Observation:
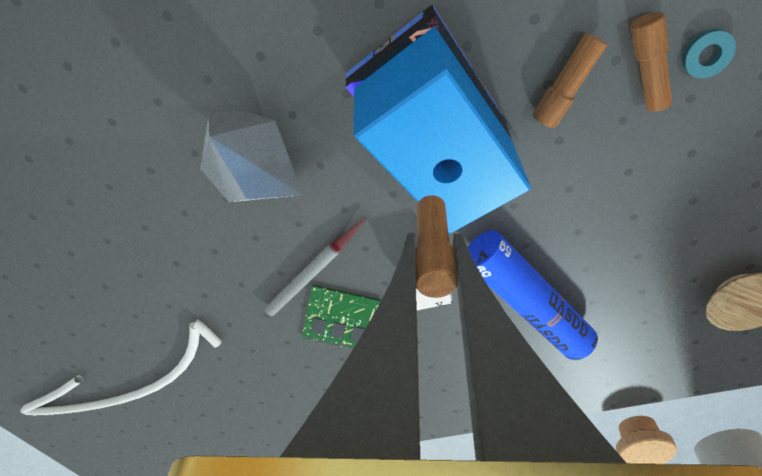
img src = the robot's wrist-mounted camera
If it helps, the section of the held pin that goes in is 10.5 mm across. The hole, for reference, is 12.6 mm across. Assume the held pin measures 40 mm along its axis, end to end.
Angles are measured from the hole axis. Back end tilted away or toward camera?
toward
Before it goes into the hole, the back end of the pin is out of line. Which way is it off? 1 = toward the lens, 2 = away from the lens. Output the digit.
1
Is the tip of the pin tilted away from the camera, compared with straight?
Yes
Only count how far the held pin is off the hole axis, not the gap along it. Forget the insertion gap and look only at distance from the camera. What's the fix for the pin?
Move it away from the camera.
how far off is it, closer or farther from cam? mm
closer, 9.7 mm
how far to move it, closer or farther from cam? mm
farther, 9.7 mm
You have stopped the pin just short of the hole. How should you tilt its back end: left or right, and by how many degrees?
Right, 3°
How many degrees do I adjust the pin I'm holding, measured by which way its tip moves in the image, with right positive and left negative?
-3°
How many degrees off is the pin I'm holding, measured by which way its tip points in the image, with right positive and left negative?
3°
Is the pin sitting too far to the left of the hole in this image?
Yes
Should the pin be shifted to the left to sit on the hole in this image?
No
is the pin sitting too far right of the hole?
no
